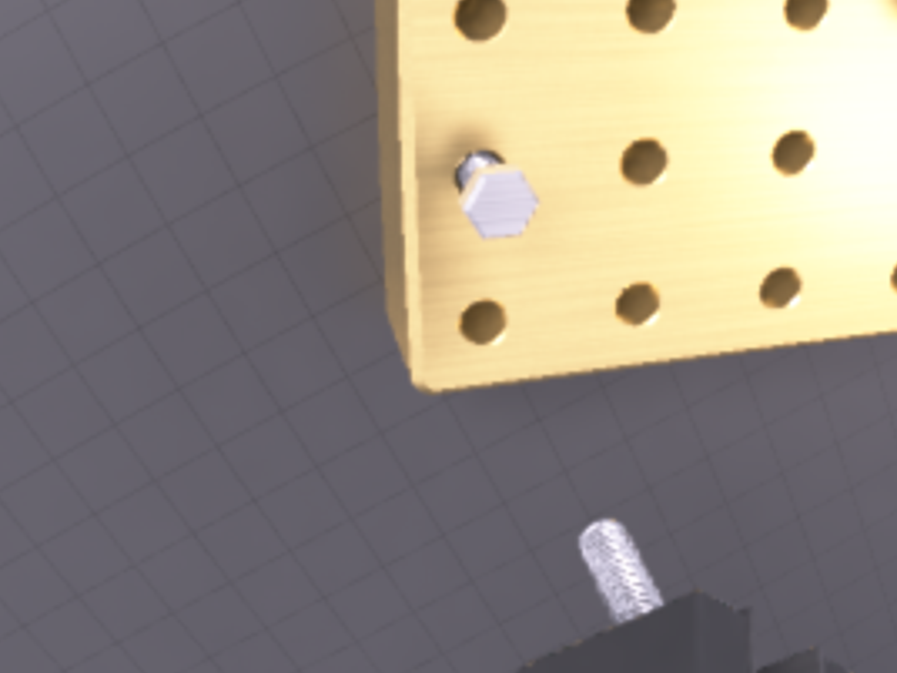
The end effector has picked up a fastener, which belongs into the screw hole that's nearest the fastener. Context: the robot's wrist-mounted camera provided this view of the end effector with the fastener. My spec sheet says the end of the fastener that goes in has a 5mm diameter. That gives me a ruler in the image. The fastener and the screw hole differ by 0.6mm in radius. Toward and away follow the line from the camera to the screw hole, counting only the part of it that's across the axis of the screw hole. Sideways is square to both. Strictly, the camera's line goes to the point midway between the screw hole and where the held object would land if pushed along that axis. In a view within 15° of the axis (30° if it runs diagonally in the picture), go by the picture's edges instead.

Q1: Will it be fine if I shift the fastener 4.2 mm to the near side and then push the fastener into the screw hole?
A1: Not yet. Tilt the fastener's rear end 2° right and 5° to the far side, pivoting on its leading end. Then make that move, and guide it straight in.

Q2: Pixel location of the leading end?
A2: [603, 540]

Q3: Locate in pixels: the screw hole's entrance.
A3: [483, 323]

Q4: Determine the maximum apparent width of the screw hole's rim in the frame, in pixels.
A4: 49 px

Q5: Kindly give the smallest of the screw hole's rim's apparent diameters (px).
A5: 43 px

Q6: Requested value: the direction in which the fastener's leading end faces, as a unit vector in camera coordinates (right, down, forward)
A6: [-0.31, -0.42, 0.86]

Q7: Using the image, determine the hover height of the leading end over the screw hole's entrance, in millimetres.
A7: 43.4 mm

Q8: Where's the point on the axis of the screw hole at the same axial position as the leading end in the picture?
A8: [586, 512]

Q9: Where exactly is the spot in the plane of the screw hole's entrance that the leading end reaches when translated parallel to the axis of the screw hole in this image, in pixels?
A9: [498, 348]

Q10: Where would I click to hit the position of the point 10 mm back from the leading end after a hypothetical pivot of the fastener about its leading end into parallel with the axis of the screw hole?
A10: [637, 601]
